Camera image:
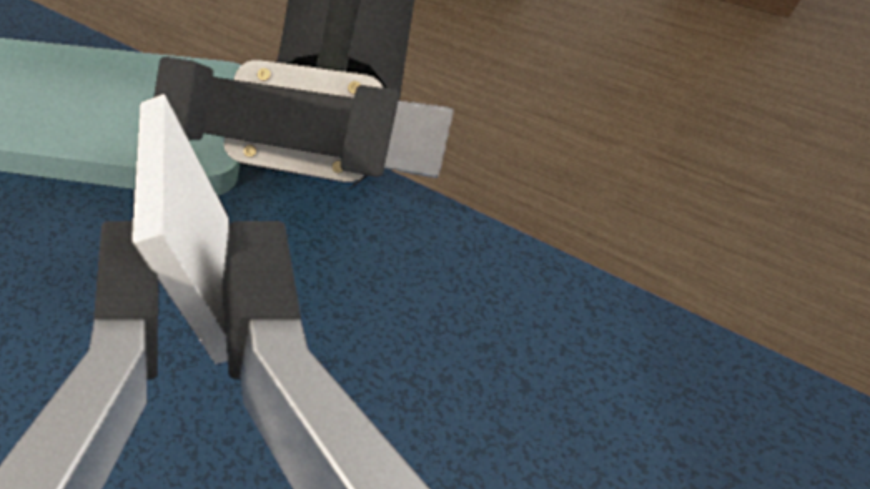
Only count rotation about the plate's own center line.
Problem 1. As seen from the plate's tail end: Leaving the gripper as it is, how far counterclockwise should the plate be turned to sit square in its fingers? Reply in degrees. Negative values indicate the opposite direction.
-24

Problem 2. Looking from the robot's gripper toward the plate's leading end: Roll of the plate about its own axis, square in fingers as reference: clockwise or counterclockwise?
Counterclockwise

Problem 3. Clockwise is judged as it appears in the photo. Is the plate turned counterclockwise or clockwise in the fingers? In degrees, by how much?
Counterclockwise, 24°
